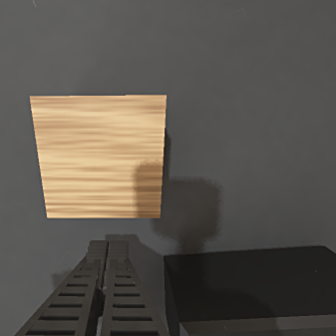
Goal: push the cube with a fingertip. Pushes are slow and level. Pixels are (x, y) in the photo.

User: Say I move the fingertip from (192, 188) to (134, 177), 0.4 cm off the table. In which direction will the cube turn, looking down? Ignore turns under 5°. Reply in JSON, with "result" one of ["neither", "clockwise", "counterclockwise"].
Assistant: {"result": "clockwise"}
